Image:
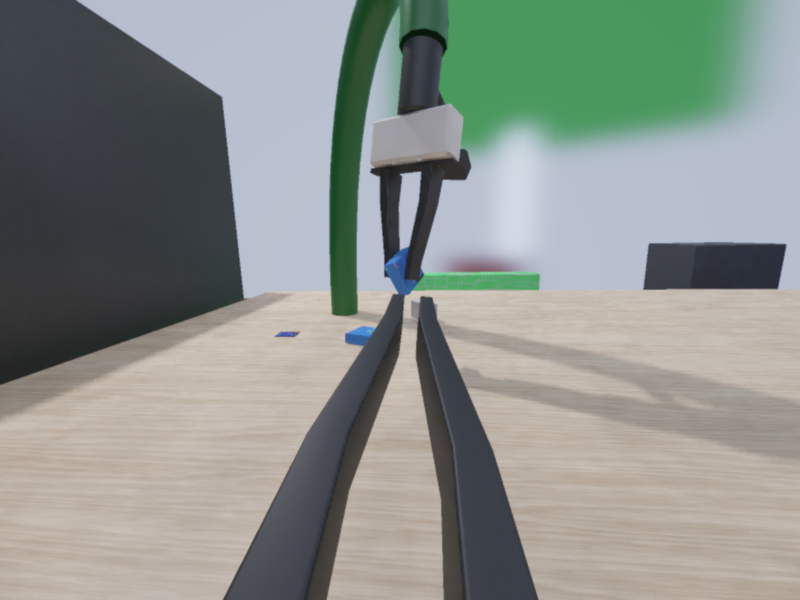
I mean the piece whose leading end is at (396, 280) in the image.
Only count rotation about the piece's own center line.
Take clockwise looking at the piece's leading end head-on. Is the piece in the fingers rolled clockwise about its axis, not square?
no
